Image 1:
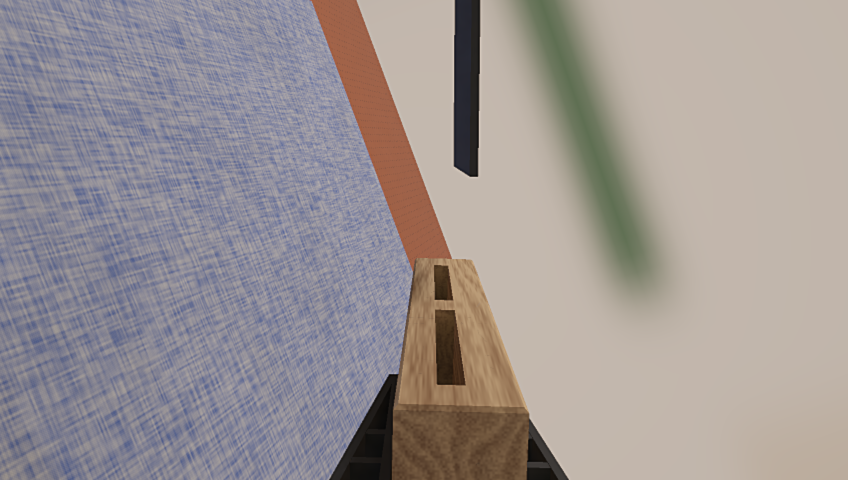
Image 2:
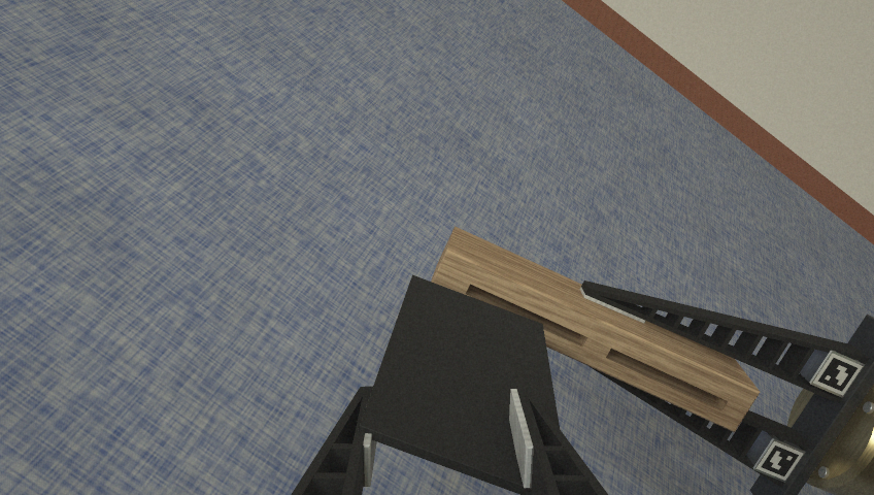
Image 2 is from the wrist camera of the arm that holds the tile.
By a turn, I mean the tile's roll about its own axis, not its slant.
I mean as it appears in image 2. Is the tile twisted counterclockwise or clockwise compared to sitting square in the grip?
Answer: clockwise
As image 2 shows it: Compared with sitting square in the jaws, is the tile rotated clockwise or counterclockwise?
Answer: clockwise
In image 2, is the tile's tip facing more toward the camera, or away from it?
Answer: away
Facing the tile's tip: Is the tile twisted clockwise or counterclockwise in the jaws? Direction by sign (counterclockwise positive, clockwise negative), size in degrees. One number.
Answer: 19
